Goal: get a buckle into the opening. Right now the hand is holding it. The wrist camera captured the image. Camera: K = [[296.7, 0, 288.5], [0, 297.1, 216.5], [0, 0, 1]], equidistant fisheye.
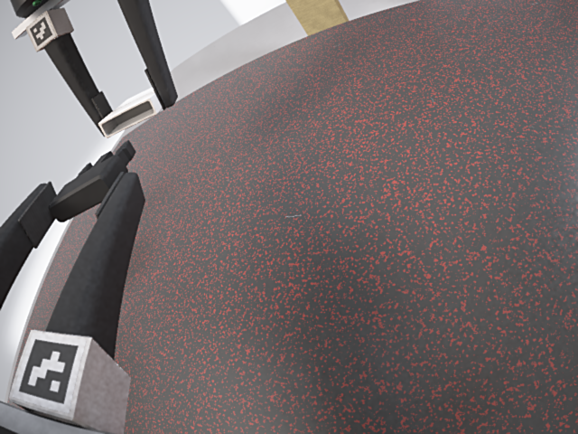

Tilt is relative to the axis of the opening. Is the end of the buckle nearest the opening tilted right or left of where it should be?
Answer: right
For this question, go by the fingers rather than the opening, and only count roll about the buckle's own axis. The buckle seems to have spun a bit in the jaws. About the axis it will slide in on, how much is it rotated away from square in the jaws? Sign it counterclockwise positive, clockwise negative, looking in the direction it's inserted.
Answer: 19°
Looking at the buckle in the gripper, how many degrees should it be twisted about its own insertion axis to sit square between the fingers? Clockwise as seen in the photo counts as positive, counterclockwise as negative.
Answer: 19°
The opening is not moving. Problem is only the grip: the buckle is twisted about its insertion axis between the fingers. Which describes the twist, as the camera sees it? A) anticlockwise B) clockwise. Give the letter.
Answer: A
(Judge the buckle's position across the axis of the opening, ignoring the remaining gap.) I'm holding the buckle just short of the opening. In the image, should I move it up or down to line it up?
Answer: up
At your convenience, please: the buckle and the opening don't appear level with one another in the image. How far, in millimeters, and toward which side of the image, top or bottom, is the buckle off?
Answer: Toward the bottom, 9.6 mm
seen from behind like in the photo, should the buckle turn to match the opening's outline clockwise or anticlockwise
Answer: clockwise
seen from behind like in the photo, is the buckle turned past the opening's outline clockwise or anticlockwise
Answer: anticlockwise
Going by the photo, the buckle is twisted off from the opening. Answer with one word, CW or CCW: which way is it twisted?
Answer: CCW
